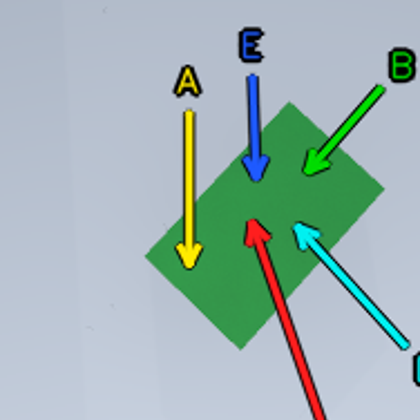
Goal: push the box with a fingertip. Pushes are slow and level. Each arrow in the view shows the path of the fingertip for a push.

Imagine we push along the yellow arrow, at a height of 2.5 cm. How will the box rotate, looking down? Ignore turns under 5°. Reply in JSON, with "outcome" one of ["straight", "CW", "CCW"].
{"outcome": "CCW"}
